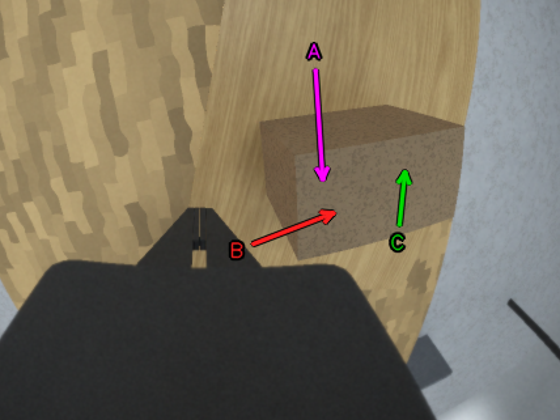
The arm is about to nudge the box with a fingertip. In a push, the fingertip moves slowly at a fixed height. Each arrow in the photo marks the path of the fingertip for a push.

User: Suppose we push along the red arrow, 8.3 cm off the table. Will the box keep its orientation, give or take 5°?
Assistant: Yes.

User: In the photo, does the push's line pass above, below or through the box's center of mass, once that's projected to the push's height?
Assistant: Through it

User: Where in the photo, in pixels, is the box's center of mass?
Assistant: (356, 166)

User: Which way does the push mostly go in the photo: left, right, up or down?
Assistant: right

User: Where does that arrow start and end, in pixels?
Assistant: From (253, 244) to (333, 213)
